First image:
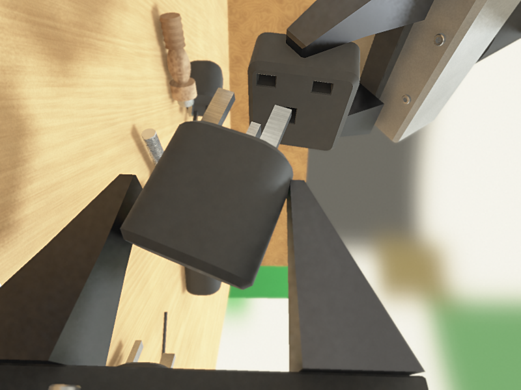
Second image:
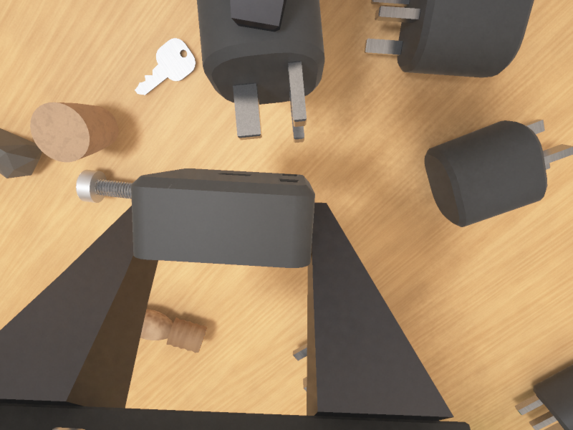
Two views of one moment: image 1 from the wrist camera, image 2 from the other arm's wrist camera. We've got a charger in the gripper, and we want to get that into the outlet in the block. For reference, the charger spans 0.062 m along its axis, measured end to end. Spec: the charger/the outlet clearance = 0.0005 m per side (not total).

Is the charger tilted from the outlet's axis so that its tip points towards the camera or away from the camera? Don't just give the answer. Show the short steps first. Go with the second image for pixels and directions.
If it were straight, the charger would be seen about 92° from end-on
It's seen about 104° from end-on
Its rear end leans 104 - 92 = 12° away from the camera, so its tip points towards the camera
Answer: towards
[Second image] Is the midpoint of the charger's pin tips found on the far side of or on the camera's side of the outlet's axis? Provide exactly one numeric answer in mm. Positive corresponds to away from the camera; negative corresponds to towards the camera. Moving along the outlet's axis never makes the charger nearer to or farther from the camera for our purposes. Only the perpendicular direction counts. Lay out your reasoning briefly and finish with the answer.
The second image: tip at (271, 135), outlet at (258, 175)
The first image: tip at (256, 116), outlet at (291, 102)
Let g be the gap along the axis, d the offset away from the second image's camera, and s the offset to the right in the second image
s ≈ 3.7 mm
In the second image it looks 13.7 mm out along the axis: 1.0 g + 0.08 d = 13.7
In the first image it looks -12.7 mm across the axis (right is positive): -0.99 d - 0.11 s = -12.7
Solving: g = 12.7 mm, d = 12.4 mm
Answer: 12.4
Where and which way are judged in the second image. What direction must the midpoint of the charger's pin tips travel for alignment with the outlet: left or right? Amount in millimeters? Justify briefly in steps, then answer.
Tip at (271, 135), outlet at (258, 175)
Gap along the axis ≈ 12.8 mm
Pushed straight in, it lands at (270, 173)
Its miss has a component of 11.2 px right
Scale that way ≈ 3.03 px/mm
Offset = 11.2 / 3.03 = 3.7 mm
Answer: left, 3.7 mm
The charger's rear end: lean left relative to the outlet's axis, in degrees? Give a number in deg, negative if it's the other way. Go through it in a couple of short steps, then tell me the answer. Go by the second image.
Tip at (271, 135)
30 mm back along its center line: (263, 49)
If it were straight, that would be at (276, 41)
The difference has a component of 11.9 px left
At about 3.0 px/mm, that's 11.9 / 3.0 = 4.0 mm
Its rear end leans asin(4.0 / 30) = 8° that way, so its tip points right
Answer: 8
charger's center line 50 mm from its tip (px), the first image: (201, 232)
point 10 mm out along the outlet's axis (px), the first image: (288, 120)
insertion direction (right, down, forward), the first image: [0.17, -0.86, 0.48]
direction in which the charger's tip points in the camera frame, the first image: [0.36, -0.87, 0.32]
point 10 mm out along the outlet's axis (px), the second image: (260, 143)
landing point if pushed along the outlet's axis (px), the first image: (261, 94)
